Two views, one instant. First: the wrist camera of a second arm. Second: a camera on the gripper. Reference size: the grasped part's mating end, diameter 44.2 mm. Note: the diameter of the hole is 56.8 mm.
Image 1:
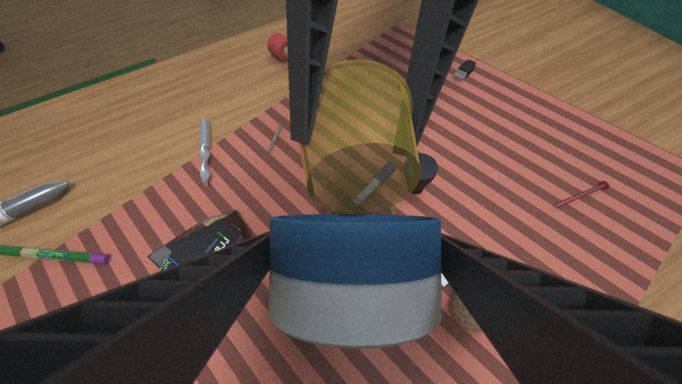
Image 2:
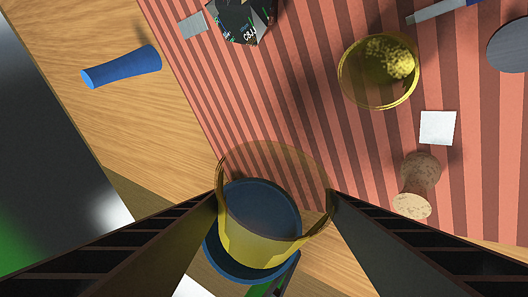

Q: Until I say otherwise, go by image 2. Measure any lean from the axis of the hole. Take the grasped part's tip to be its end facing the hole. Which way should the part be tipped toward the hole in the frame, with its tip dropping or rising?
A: rising
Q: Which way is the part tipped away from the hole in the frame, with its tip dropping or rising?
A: dropping
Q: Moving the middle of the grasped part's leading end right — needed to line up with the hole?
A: No
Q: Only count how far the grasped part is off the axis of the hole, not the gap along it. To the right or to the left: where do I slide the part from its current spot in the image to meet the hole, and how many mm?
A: To the left, 5.2 mm
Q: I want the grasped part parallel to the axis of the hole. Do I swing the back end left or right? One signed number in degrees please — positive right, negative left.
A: -14
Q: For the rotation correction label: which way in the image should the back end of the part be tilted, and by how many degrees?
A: Left, 14°
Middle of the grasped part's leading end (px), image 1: (363, 183)
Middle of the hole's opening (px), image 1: (354, 217)
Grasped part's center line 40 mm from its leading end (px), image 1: (352, 115)
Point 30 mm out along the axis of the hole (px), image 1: (355, 137)
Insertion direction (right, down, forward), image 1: [-0.01, 1.00, -0.03]
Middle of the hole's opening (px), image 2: (250, 228)
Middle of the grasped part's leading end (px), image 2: (258, 227)
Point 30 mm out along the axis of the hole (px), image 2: (246, 231)
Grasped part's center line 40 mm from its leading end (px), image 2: (277, 182)
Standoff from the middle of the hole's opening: 12.8 mm
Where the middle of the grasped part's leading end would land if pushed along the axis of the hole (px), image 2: (259, 226)
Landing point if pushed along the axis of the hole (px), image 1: (363, 216)
